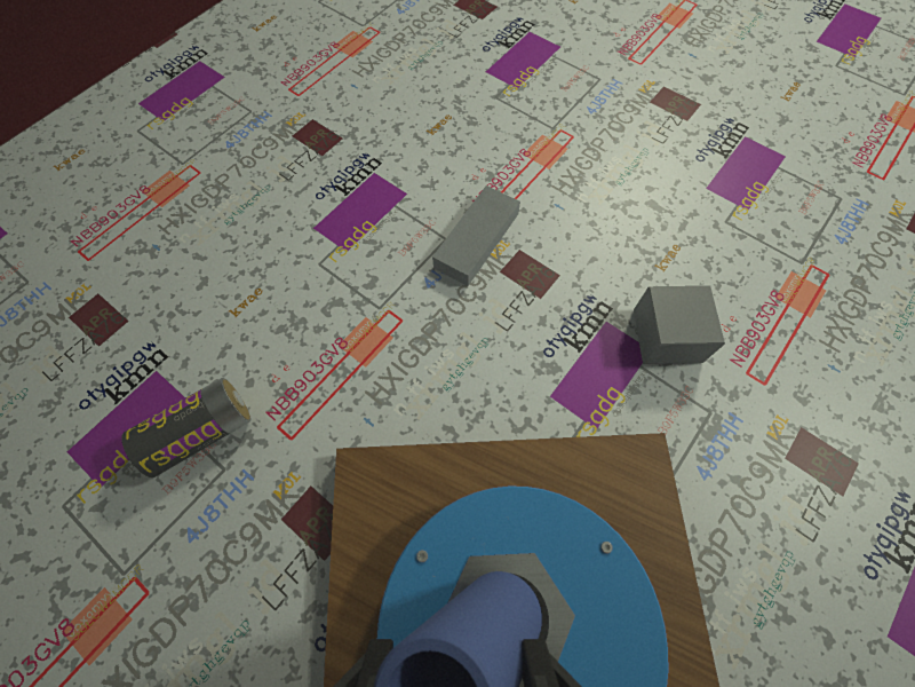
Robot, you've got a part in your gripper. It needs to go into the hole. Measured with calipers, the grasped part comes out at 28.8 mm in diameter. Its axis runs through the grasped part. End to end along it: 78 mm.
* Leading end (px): x=501, y=615
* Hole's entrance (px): x=506, y=618
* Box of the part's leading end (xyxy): [462, 571, 541, 660]
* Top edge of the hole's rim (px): x=505, y=572
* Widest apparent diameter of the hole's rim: 96 px
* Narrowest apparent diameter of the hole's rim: 83 px
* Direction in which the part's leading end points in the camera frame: [0.27, 0.24, 0.93]
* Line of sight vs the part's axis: 17°

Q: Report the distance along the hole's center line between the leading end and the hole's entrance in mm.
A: Unclear when looking along the axis: roughly 9 to 31 mm. A look from the side would settle it.
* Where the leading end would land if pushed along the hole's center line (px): x=498, y=612
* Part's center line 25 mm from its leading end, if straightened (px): x=506, y=621

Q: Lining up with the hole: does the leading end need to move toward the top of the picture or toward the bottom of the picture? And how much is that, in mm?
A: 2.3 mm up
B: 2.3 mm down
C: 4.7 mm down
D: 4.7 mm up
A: B

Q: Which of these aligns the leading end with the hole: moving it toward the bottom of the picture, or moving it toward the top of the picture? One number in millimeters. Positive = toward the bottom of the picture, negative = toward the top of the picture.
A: 2.3

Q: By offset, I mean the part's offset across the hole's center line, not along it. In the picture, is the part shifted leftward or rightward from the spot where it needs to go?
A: It's shifted leftward.

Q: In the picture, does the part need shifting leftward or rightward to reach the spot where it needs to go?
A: It needs shifting rightward.

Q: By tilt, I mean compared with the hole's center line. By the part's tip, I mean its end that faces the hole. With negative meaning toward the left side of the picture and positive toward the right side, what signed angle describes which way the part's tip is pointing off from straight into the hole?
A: +15°

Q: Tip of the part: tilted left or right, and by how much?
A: Right by 15°

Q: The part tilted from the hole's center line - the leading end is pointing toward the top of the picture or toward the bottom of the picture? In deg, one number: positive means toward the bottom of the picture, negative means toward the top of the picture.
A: -9

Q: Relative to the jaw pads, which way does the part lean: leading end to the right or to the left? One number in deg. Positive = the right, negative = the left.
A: 16
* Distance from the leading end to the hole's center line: 3.7 mm
